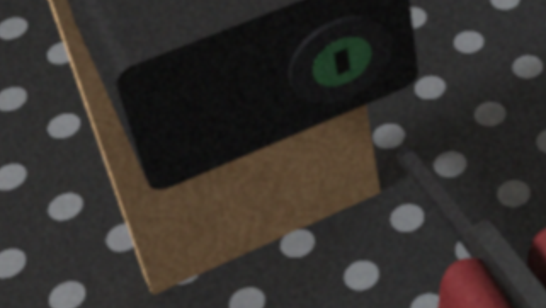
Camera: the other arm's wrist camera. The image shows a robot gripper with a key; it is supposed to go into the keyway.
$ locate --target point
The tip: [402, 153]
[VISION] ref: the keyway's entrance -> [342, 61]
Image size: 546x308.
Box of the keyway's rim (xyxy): [333, 47, 351, 76]
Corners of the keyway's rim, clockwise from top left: [333, 53], [347, 47], [351, 70], [337, 76]
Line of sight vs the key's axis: 52 degrees
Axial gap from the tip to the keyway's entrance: 24.0 mm
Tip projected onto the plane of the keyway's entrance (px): [350, 70]

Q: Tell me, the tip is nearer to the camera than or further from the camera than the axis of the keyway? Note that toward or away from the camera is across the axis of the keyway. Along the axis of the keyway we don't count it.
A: Further

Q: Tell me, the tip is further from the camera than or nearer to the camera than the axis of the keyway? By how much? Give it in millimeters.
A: Further, 3.4 mm

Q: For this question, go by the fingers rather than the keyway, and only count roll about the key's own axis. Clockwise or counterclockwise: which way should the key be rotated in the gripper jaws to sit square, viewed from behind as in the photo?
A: Clockwise

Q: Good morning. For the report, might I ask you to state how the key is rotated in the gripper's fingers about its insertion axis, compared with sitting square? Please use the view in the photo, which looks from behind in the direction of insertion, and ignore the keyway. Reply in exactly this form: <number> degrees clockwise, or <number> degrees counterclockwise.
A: 17 degrees counterclockwise

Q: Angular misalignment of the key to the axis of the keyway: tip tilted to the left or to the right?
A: Left

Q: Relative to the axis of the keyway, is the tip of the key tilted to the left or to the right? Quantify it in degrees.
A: Left, 5 degrees

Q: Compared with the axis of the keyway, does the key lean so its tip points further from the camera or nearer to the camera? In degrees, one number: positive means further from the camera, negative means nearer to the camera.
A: 1

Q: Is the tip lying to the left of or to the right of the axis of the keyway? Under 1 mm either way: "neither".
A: neither

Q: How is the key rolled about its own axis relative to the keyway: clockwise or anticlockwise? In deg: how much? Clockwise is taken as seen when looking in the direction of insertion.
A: Anticlockwise, 7 degrees
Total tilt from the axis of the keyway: 5 degrees
